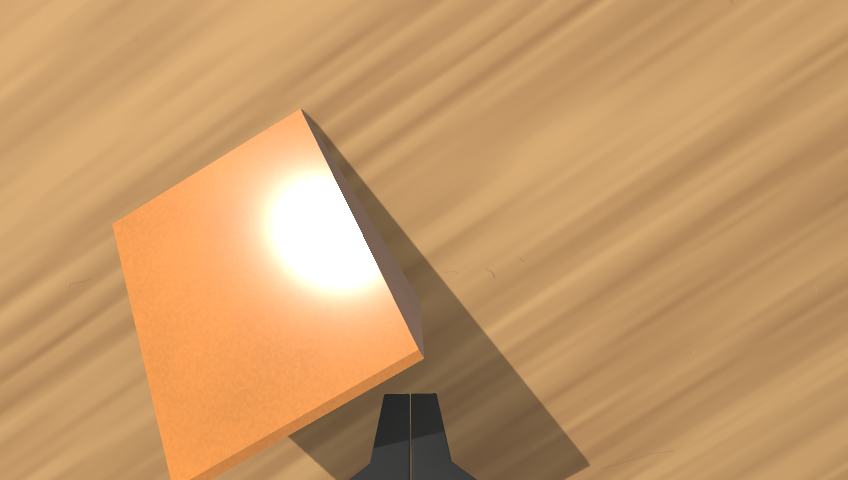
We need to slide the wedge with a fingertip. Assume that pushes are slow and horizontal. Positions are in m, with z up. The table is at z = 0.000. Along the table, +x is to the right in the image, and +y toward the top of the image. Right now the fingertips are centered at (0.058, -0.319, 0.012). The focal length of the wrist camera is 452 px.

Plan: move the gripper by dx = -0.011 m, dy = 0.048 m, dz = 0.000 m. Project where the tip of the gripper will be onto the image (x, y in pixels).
(360, 207)

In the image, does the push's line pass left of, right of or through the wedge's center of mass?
Right of it

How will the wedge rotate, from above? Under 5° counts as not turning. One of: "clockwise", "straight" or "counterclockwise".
counterclockwise
